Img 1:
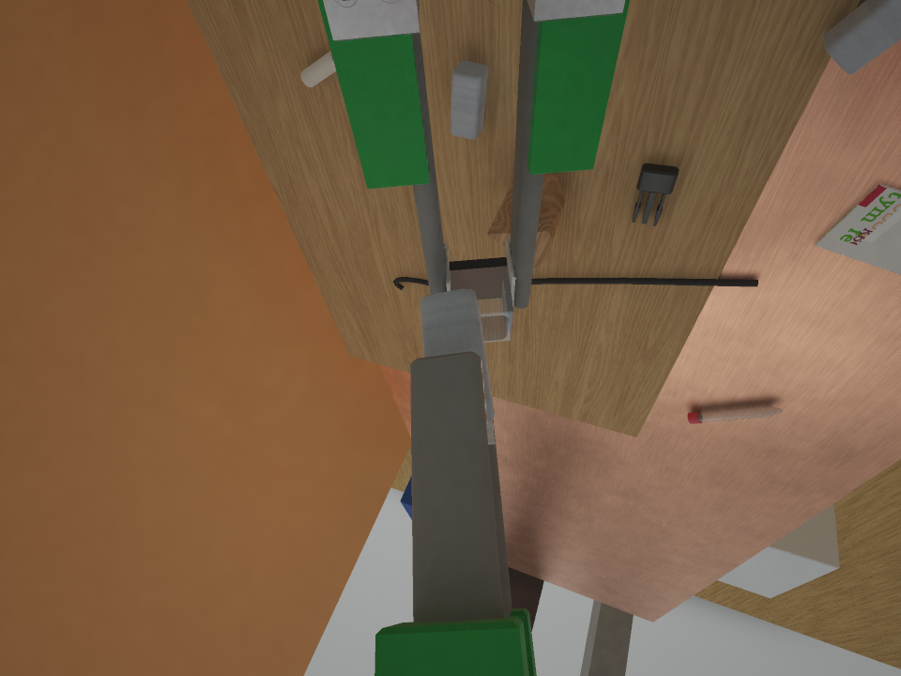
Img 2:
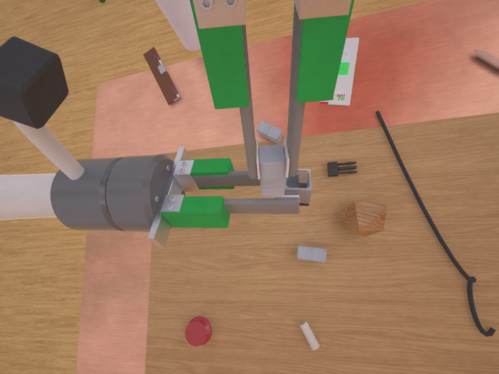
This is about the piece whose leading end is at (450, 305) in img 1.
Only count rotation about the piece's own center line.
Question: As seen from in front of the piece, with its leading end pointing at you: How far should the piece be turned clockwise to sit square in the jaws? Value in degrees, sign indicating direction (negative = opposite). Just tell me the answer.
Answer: 0
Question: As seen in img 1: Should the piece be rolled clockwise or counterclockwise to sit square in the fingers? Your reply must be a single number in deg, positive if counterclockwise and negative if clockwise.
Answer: 0
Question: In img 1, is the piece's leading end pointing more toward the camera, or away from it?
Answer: Away
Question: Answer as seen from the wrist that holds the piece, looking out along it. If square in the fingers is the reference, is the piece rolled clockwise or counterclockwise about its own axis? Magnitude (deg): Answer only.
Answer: 0°
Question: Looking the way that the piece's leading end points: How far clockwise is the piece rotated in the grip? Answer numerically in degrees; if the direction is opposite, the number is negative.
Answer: 0
